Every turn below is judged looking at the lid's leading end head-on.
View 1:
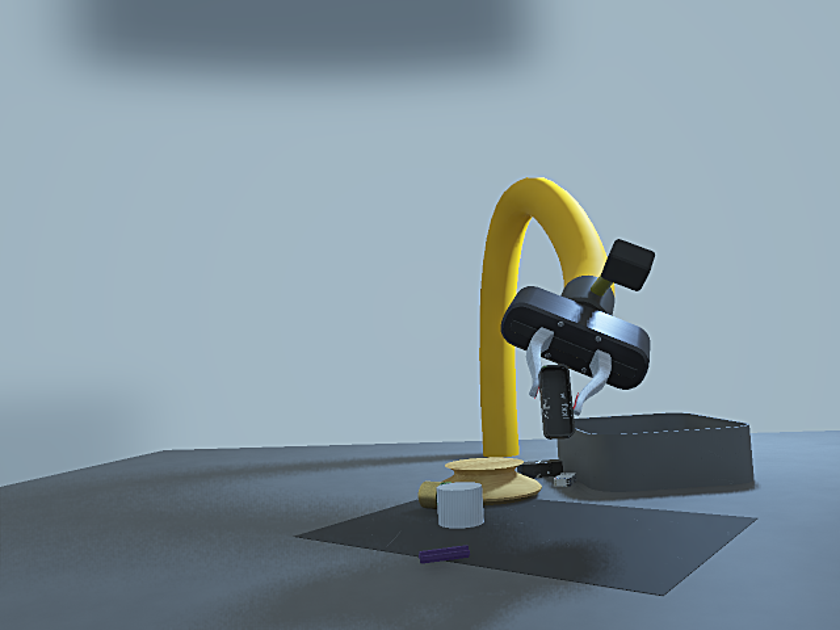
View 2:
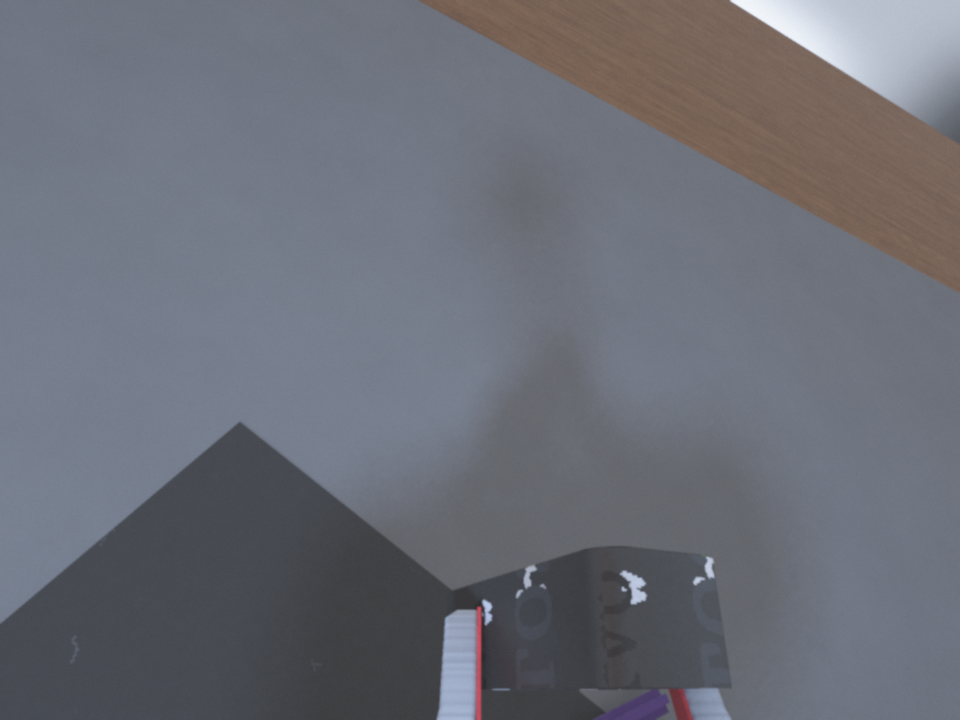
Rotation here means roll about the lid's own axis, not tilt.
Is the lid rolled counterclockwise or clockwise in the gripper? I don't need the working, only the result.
Counterclockwise
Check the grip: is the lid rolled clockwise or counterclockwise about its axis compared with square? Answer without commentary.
Counterclockwise
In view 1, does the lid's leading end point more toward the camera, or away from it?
Toward
